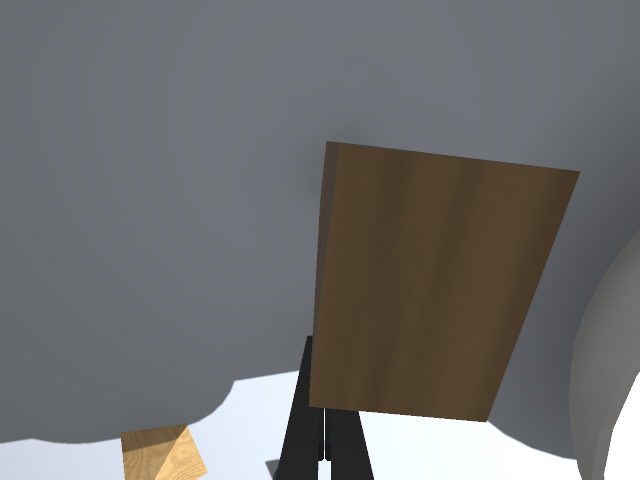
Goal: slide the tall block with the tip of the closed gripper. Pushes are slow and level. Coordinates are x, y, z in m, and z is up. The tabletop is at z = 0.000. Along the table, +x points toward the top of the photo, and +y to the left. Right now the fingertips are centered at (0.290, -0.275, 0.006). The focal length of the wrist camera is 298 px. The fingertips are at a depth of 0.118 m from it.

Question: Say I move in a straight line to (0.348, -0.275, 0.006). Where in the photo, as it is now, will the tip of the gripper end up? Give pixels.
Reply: (323, 197)

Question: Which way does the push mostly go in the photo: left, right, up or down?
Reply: up

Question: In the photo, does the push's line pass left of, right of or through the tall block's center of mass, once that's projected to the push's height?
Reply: Left of it

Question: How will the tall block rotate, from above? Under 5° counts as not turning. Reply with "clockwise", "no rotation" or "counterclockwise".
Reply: clockwise
